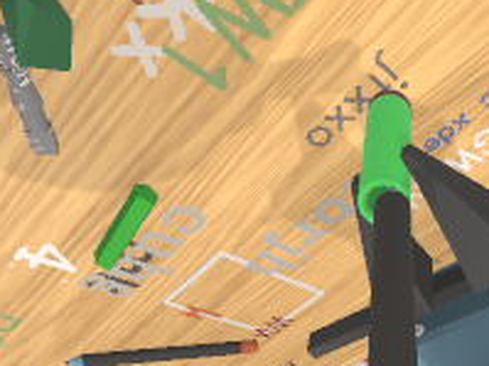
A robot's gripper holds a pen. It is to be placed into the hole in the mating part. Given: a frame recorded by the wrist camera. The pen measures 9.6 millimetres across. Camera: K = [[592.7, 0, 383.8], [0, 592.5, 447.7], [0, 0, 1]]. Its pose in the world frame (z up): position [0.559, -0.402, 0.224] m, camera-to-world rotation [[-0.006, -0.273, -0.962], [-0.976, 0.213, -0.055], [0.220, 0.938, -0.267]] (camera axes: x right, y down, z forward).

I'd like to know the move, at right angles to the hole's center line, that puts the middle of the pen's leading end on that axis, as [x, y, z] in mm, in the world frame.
[-5.1, 2.7, 0.9]
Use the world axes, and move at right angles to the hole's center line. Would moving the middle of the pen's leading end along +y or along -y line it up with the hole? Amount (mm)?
+y, 2.7 mm
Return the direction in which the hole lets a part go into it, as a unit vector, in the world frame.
[-0.29, -0.25, -0.92]
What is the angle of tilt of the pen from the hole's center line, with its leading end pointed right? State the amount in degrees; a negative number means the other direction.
-1
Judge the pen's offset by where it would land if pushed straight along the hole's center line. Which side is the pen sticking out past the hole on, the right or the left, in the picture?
right
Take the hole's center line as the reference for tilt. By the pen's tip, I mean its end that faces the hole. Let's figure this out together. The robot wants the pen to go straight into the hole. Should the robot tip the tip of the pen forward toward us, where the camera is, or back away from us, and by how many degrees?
Forward toward us, 9 degrees.
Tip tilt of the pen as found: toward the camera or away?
As found, the tip is tilted 9° away from the camera.
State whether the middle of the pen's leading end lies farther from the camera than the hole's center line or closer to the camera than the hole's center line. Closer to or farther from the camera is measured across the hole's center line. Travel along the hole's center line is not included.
Closer
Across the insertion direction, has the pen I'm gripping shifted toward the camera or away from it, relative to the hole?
It has shifted toward the camera.
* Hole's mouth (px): [383, 204]
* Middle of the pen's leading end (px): [392, 187]
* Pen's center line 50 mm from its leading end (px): [392, 291]
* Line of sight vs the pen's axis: 24 degrees
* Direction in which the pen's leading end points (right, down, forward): [0.01, -0.75, 0.67]
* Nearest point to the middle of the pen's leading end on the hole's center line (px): [383, 204]
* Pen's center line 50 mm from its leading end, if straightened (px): [385, 318]
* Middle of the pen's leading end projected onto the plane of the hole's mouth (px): [392, 187]
